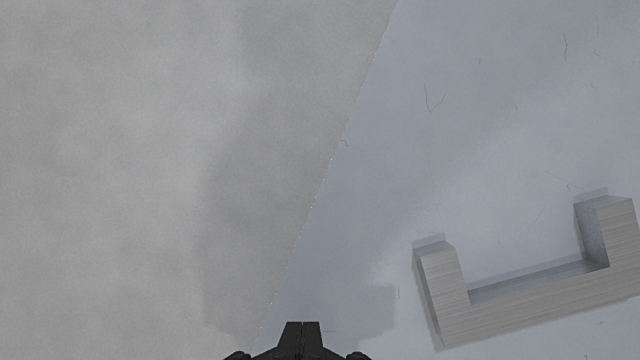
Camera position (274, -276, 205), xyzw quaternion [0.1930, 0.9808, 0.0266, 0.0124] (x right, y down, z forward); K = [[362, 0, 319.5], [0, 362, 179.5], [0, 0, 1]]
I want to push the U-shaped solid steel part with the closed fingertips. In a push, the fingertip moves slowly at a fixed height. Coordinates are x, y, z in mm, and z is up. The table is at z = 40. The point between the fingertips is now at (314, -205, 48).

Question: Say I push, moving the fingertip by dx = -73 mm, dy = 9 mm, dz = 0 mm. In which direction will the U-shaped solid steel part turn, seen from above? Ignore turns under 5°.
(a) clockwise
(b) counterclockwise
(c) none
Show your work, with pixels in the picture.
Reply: The push goes from (303, 340) to (464, 298).
In the picture, it goes mostly right.
The center of mass is at (531, 280).
The push's line passes through the center of mass.
Pushing right, through the center of mass, slides it with almost no turn.
Answer: c
